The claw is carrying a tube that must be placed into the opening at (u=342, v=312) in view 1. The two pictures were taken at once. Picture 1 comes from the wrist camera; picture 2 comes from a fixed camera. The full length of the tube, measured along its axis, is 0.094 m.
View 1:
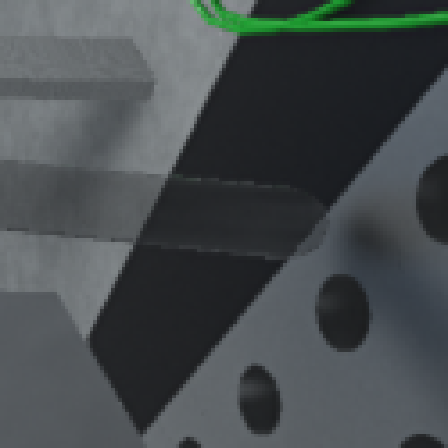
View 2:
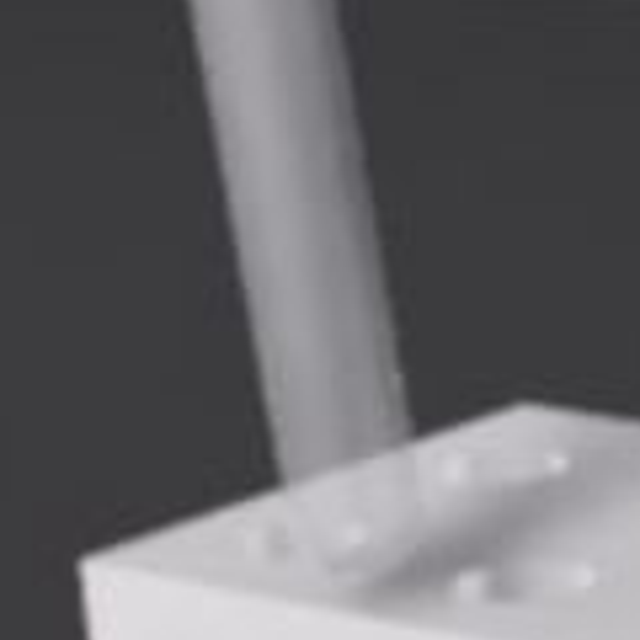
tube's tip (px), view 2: (367, 573)

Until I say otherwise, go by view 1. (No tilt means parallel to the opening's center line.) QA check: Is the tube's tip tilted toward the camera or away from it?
The tip is tilted 4° toward the camera.
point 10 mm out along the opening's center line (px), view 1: (252, 311)
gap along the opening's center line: 1.9 mm
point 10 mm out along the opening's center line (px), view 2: (508, 427)
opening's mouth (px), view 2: (521, 582)

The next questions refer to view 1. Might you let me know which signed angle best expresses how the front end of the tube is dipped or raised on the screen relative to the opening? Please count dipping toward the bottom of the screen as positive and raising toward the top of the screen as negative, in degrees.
+5°

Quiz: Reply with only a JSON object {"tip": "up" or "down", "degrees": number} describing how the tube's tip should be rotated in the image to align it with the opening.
{"tip": "up", "degrees": 5}
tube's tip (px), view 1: (321, 226)
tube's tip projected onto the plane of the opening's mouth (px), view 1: (338, 226)

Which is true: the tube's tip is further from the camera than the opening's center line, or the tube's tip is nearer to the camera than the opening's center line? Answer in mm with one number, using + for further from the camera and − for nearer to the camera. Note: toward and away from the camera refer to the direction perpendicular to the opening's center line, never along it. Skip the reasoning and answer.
0.2
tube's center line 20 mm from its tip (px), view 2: (311, 266)
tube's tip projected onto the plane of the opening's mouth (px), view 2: (370, 603)
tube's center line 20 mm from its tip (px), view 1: (138, 208)

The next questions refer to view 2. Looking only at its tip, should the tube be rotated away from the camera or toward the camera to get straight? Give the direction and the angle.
Toward the camera, 5°
